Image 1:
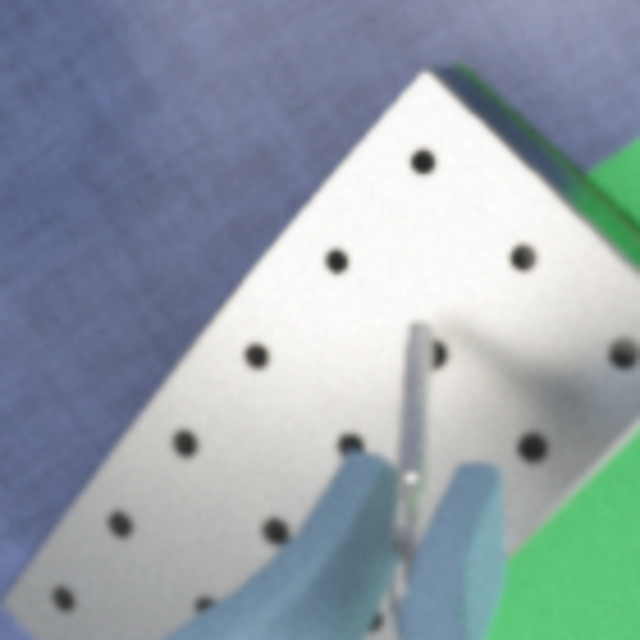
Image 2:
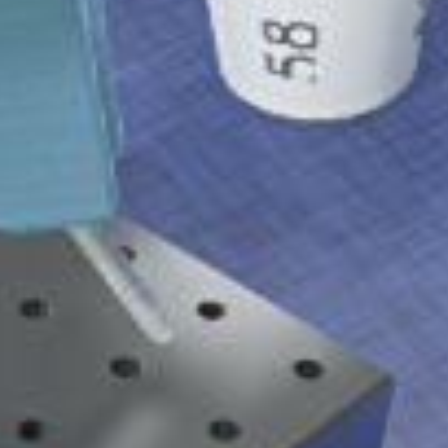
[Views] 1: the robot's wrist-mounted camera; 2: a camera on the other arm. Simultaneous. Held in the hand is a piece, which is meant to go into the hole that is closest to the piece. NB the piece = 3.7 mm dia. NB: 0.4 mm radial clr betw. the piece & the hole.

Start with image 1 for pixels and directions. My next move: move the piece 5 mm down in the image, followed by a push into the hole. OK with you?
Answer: Not yet. Tilt the piece's rear end 10° left and 29° up in the image, pivoting on its leading end. Then make that move, and guide it straight in.
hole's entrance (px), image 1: [433, 355]
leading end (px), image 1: [419, 326]
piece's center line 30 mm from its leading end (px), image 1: [409, 505]
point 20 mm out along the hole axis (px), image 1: [390, 392]
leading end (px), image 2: [164, 333]
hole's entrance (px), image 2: [125, 367]
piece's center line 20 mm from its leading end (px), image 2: [97, 243]
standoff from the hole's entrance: 6 mm
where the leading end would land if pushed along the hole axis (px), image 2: [162, 367]
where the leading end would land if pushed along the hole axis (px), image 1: [431, 317]
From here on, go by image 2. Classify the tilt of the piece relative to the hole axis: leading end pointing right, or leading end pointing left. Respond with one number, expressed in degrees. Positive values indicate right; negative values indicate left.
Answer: 28
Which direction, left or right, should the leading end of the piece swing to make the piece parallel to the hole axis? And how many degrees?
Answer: left, 28°
